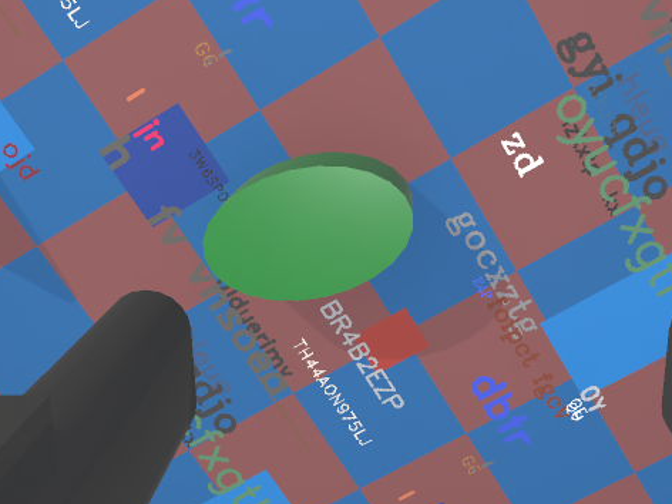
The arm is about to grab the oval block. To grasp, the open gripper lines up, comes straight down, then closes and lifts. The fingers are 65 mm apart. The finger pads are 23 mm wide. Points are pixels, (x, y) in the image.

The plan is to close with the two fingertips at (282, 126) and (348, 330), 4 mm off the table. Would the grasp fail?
No
